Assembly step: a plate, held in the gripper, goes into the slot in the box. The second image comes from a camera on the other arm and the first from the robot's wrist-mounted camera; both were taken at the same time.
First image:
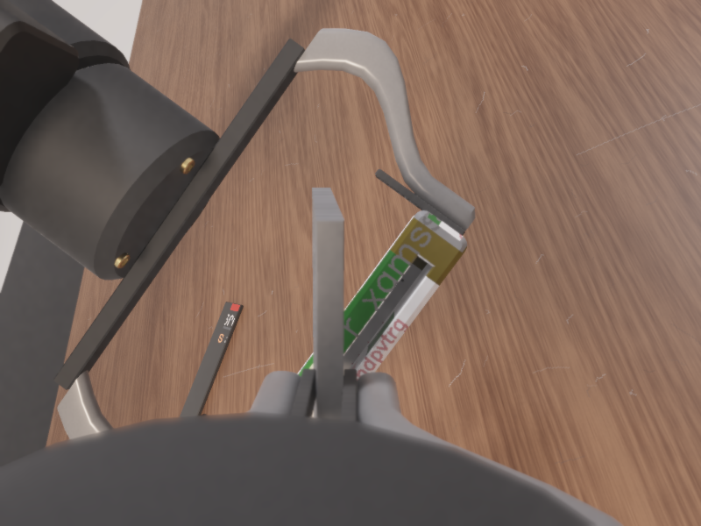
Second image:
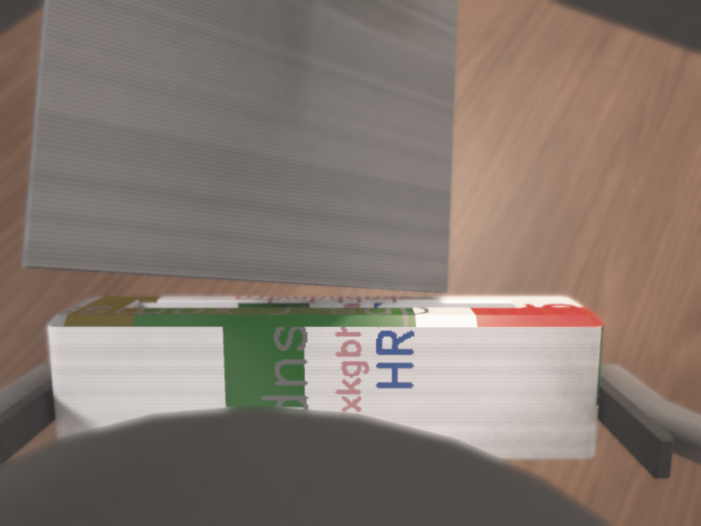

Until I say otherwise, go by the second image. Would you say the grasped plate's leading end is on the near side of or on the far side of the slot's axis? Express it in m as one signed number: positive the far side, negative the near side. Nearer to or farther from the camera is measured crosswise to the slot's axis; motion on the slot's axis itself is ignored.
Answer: -0.014
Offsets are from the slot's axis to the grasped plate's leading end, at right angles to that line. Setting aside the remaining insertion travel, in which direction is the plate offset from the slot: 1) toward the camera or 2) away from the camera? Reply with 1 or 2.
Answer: 1
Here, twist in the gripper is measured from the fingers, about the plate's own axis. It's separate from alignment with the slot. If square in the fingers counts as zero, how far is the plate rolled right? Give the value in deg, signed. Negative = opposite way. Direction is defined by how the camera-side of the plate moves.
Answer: 0
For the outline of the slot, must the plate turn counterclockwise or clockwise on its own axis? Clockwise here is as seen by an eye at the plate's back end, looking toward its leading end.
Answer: Clockwise
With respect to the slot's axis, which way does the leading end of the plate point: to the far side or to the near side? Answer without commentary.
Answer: Near side
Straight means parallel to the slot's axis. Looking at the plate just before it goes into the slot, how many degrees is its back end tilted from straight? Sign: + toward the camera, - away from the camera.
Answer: -13°
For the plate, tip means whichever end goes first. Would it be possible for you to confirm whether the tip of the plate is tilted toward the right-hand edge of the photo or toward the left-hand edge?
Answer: It is tilted toward the left-hand edge.
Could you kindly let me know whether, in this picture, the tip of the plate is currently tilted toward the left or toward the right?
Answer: The tip is tilted toward the left.
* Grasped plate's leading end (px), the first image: x=321, y=313
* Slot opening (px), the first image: x=352, y=359
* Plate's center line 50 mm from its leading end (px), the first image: x=328, y=394
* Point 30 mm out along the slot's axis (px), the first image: x=343, y=387
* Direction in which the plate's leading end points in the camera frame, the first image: [-0.08, -0.22, 0.97]
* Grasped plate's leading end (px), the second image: x=277, y=283
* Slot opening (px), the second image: x=324, y=303
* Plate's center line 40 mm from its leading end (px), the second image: x=291, y=33
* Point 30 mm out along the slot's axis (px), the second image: x=323, y=135
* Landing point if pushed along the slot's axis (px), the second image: x=278, y=325
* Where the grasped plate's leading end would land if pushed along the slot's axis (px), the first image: x=324, y=310
